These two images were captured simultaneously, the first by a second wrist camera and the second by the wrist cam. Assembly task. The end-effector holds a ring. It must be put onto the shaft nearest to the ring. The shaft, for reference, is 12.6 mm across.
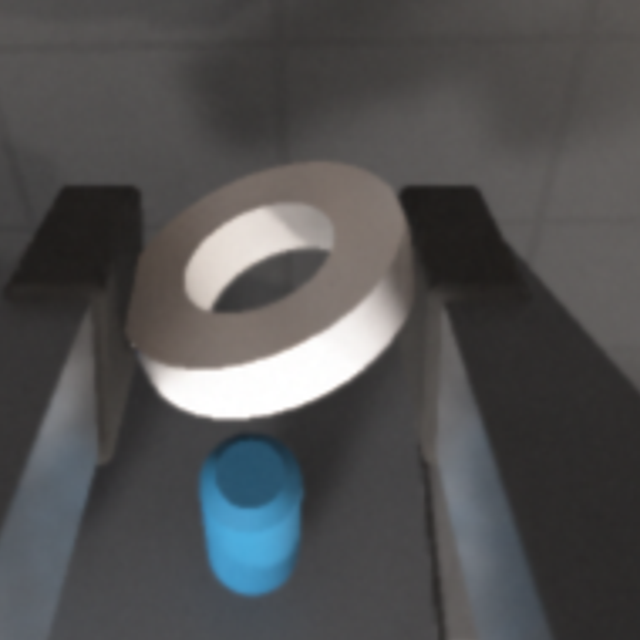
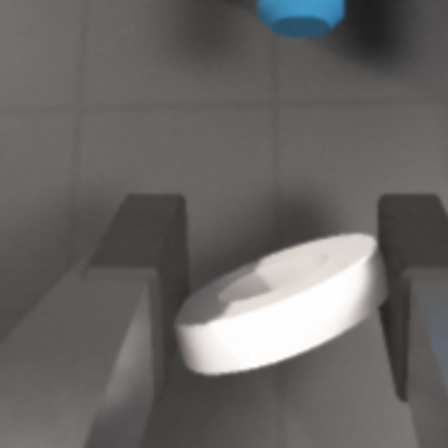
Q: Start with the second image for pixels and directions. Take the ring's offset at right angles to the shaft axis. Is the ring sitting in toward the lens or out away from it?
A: out
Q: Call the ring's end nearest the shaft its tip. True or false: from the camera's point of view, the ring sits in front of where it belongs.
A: False
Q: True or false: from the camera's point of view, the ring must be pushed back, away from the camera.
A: False
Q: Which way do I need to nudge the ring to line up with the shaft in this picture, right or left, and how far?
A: Right, 3.7 mm
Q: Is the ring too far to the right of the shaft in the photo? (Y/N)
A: N
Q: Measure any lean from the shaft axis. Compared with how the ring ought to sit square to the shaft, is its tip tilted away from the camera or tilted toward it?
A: Toward it
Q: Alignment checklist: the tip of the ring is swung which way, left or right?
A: left
